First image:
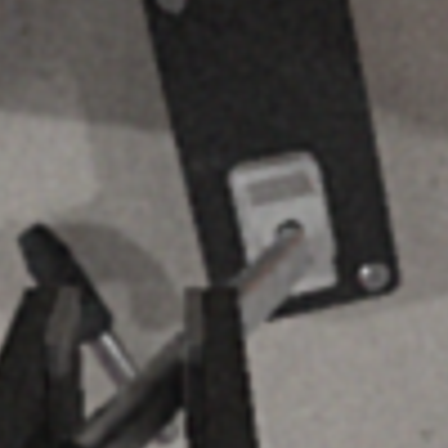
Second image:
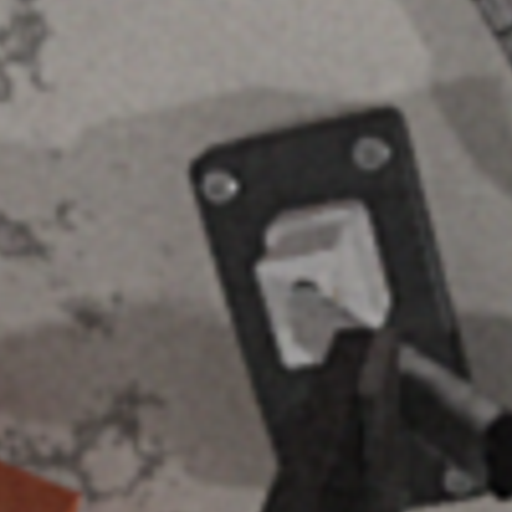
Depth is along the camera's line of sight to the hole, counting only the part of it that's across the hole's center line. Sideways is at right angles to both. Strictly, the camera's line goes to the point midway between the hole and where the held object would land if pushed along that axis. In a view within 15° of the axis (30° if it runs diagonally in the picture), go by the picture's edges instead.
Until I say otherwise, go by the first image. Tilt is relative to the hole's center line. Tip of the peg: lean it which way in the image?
Left
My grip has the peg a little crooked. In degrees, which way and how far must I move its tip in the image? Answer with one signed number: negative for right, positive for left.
29°
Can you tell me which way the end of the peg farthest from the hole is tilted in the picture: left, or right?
Left
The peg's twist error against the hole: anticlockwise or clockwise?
The twist error is clockwise.
